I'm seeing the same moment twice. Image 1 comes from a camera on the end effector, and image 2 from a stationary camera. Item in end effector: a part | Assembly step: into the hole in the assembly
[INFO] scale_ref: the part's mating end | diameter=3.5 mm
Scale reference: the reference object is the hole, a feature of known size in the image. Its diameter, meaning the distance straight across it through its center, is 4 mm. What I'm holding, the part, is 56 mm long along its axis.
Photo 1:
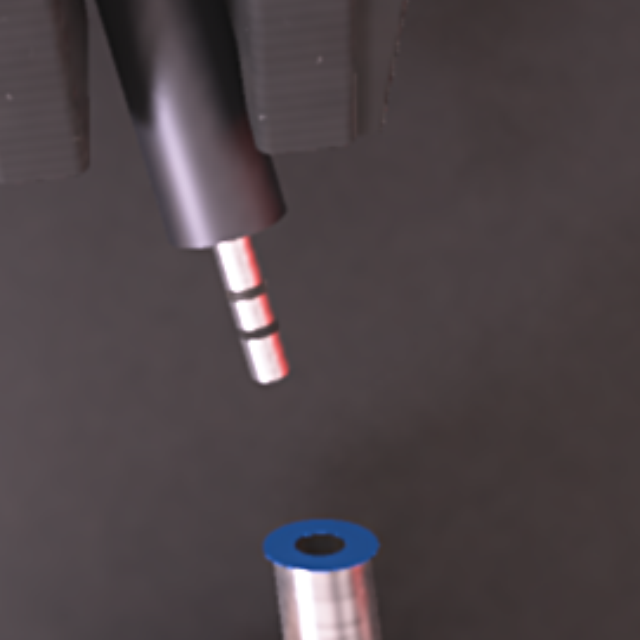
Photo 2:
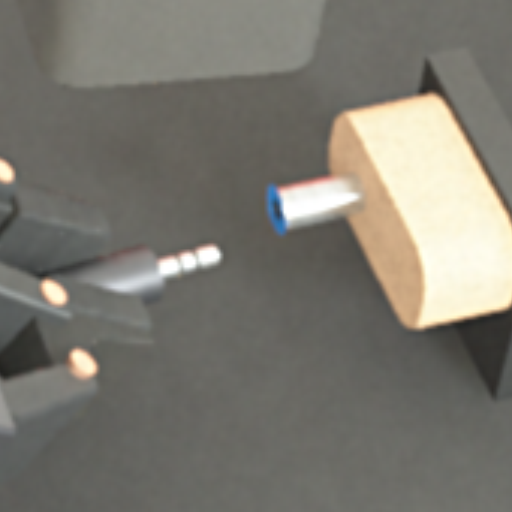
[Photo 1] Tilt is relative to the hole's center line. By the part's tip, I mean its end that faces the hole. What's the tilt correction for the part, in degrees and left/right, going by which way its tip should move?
9.1° left
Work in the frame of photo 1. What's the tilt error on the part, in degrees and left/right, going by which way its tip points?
9.1° right
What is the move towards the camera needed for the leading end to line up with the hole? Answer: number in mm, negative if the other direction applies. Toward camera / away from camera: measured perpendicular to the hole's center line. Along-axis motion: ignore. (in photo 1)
6.8
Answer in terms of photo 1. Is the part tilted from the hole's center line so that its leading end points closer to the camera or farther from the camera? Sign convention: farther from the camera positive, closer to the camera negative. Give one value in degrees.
8.6
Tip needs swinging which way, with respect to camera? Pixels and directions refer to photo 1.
Toward the camera.
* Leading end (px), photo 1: (273, 376)
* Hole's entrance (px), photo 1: (320, 544)
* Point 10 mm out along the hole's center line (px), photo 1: (303, 415)
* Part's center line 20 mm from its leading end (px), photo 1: (207, 157)
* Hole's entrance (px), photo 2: (277, 209)
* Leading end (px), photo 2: (215, 254)
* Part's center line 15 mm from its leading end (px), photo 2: (142, 275)
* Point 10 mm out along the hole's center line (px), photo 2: (223, 221)
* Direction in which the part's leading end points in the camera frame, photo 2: [0.92, -0.24, 0.32]
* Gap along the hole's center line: 11.2 mm
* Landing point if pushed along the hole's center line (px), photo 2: (275, 241)
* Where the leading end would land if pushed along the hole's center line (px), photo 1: (290, 509)
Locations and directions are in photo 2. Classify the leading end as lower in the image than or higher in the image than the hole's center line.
Lower
